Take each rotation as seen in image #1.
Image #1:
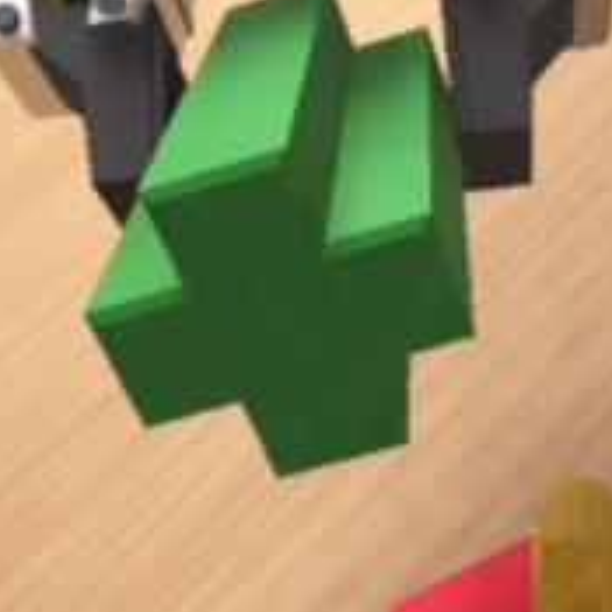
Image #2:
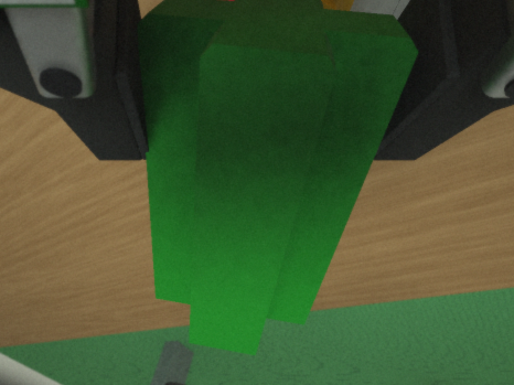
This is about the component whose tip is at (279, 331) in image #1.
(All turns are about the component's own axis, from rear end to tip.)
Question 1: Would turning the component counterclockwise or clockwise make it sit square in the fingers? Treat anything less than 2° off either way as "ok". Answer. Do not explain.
clockwise
